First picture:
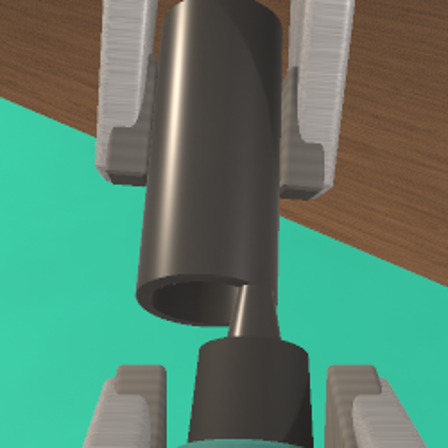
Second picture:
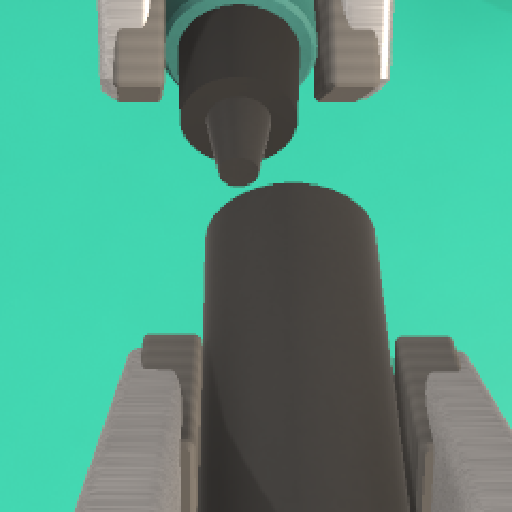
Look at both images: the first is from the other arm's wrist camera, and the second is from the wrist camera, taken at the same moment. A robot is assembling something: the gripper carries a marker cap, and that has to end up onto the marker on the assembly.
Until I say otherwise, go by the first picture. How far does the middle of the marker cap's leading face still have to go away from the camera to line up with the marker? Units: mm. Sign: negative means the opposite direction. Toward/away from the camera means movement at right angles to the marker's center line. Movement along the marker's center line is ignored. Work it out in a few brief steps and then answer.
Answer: The first picture: leading end at [206, 303], marker at [255, 290]
The second picture: leading end at [290, 241], marker at [238, 172]
Let g be the gap along the axis, d the offset away from the first picture's camera, and s the offset to the right in the first picture
s ≈ -6.5 mm
In the first picture it looks -2.0 mm out along the axis: 0.93 g - 0.37 d - 0.01 s = -2.0
In the second picture it looks 7.8 mm out along the axis: 0.71 g + 0.71 d - 0.04 s = 7.8
Solving: g = 1.4 mm, d = 9.2 mm
Answer: -9.2
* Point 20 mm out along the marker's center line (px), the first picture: [260, 155]
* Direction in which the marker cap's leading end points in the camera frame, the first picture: [-0.06, 0.83, -0.55]
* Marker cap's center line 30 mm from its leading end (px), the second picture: [301, 480]
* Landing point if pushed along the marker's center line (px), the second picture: [289, 232]
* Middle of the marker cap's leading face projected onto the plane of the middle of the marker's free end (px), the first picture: [205, 313]

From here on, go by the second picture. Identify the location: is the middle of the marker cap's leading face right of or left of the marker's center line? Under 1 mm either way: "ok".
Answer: Right

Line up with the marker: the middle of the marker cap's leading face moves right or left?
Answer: Left
